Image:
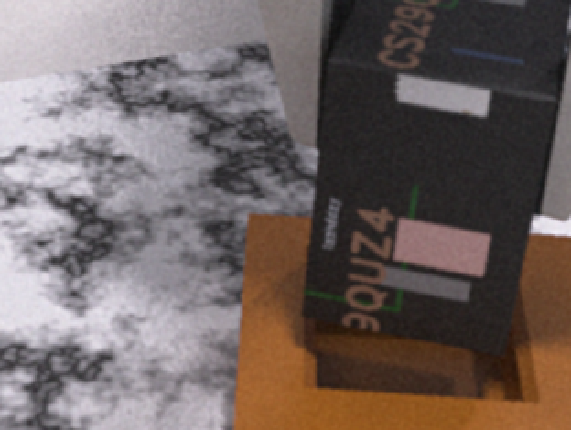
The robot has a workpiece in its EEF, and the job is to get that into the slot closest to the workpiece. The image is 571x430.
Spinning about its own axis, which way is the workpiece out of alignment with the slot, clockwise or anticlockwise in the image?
It's out clockwise.
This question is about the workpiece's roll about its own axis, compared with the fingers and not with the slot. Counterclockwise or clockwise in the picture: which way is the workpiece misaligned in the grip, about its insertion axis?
counterclockwise
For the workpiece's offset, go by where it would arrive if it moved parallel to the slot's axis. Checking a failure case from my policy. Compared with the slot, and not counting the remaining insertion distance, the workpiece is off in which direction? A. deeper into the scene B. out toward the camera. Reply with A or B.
A
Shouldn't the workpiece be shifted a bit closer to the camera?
Yes
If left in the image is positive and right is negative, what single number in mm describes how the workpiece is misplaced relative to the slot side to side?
+1 mm
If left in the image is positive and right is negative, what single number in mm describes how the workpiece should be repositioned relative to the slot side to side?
-1 mm
